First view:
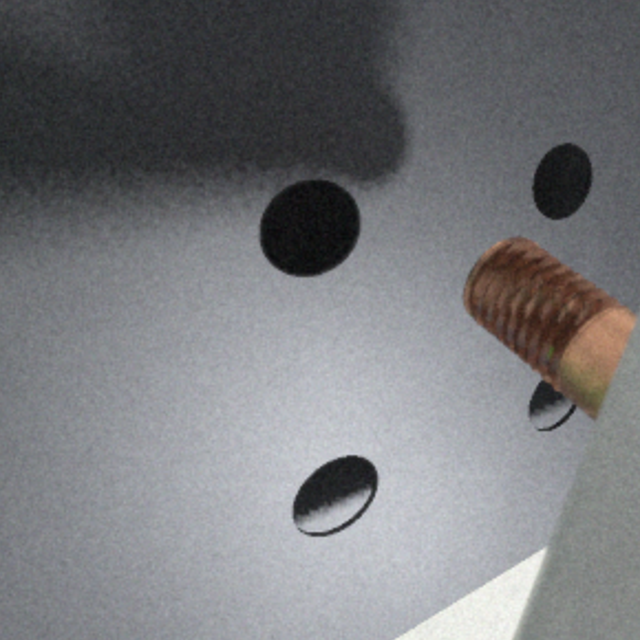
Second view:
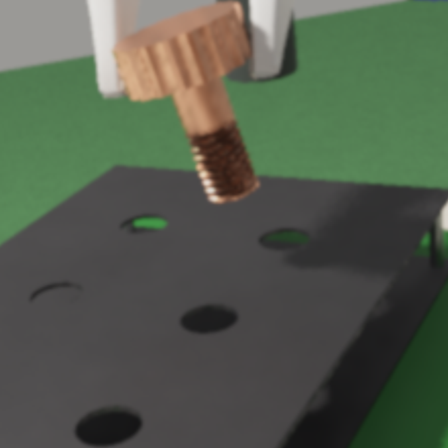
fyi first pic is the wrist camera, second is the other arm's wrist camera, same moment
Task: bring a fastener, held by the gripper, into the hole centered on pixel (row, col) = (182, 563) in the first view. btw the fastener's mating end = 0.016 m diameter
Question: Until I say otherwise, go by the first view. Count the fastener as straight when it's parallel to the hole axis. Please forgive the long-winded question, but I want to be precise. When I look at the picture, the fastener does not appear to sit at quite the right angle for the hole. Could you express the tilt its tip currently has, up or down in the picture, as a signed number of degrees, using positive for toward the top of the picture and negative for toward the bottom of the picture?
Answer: +9°
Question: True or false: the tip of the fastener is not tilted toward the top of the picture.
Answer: False
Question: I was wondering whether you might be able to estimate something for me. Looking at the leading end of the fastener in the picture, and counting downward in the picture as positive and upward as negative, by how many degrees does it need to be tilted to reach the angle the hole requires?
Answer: +9°
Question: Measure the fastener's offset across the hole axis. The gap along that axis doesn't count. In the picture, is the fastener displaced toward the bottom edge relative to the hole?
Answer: Yes
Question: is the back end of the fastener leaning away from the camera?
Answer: yes
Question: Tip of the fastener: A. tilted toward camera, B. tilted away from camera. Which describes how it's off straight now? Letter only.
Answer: A
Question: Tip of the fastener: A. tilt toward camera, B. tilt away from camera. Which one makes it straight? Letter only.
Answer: B
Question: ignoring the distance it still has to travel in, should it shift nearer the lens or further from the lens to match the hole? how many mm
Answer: further from the lens, 26.7 mm
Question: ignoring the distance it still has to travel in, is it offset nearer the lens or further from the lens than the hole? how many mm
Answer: nearer the lens, 26.7 mm
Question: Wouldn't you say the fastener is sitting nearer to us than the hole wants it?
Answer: Yes
